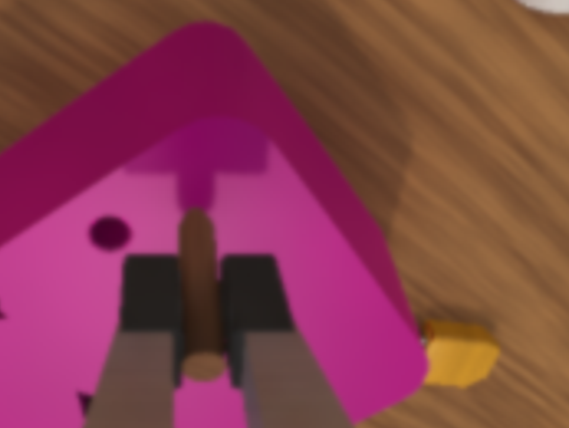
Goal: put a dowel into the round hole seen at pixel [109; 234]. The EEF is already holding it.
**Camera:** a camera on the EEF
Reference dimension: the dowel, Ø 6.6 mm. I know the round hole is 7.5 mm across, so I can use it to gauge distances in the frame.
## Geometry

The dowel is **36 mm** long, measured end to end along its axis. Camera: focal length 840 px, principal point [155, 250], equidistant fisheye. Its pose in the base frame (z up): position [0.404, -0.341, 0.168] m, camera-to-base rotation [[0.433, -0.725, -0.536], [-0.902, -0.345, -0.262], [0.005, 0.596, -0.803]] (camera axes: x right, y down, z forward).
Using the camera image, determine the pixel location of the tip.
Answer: [195, 214]
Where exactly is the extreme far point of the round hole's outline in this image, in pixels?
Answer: [110, 250]
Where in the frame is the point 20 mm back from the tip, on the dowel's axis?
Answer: [199, 293]
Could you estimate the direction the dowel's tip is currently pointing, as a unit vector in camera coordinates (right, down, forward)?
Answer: [0.00, -0.66, 0.75]
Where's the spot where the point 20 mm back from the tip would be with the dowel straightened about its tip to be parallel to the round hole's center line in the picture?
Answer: [200, 285]
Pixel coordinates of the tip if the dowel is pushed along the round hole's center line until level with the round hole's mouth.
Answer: [195, 213]
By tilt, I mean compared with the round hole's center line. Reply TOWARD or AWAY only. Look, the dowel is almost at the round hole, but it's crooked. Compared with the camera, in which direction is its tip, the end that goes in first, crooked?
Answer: TOWARD
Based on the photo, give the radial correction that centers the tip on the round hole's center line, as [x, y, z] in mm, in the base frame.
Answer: [-10.6, 11.9, 0.0]
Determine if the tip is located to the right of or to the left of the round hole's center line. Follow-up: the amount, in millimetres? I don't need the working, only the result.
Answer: Right, 15 mm
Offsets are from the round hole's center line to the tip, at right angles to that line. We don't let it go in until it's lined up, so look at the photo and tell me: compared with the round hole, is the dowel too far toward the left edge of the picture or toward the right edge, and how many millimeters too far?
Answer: Toward the right edge, 15 mm
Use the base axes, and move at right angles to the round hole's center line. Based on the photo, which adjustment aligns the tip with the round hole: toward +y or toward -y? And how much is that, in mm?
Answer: +y, 12 mm
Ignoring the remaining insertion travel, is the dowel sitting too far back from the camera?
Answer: No.
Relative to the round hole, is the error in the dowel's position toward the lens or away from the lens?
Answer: Toward the lens
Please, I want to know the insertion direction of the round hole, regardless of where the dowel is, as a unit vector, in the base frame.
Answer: [0.00, 0.00, -1.00]
